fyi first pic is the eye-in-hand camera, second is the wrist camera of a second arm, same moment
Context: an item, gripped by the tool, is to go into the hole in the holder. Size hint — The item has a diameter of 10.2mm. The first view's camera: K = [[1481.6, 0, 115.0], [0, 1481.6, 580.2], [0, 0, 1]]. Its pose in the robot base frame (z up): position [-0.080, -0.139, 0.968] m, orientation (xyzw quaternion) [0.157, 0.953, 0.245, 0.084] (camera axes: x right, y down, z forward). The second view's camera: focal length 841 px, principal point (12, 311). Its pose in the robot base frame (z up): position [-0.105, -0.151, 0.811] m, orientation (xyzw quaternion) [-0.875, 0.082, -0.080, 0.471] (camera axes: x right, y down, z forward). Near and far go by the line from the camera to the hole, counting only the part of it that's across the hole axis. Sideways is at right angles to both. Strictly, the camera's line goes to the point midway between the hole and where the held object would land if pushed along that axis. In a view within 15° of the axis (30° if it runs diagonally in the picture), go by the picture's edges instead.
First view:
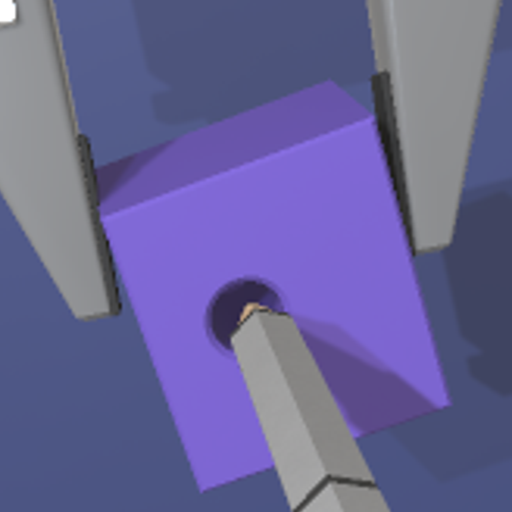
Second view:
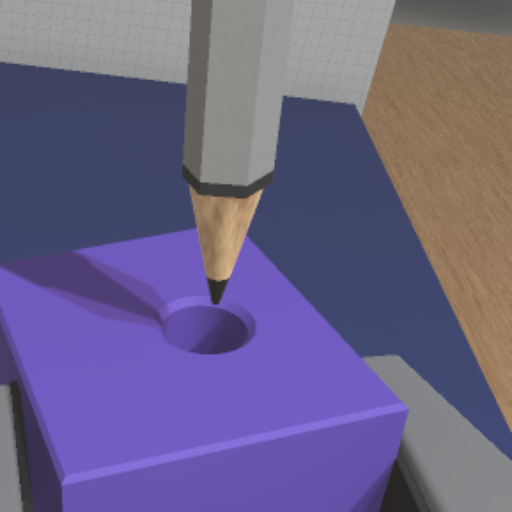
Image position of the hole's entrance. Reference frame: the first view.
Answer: (248, 319)
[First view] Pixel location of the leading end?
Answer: (249, 305)
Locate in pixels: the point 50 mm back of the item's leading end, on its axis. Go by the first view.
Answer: (300, 425)
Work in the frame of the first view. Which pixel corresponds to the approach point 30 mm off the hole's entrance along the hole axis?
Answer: (276, 384)
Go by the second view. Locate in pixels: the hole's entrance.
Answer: (204, 323)
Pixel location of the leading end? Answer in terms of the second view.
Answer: (215, 302)
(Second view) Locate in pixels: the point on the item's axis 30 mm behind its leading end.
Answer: (235, 73)
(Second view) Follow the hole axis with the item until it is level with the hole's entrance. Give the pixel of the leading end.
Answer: (212, 342)
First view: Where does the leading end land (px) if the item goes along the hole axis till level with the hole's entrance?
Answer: (244, 293)
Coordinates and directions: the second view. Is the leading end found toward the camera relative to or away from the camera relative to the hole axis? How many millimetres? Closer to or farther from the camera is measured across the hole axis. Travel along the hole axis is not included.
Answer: Toward, 4.0 mm
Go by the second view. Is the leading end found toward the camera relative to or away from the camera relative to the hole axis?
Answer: Toward
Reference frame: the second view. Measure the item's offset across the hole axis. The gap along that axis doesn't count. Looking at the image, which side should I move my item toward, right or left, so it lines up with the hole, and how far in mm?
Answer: Left, 1.2 mm
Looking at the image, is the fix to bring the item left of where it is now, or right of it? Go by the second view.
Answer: The fix is to bring it left.
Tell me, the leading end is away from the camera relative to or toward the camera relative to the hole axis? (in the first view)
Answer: Toward
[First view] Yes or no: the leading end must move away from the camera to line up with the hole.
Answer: Yes
